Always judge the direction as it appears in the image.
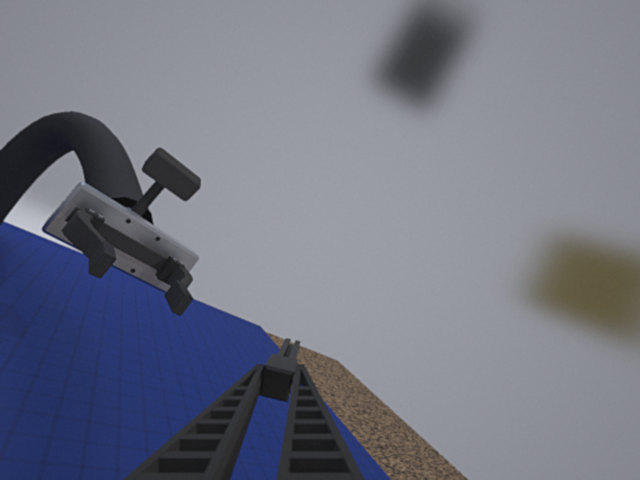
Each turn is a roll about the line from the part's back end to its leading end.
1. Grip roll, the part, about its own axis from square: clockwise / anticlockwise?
Clockwise
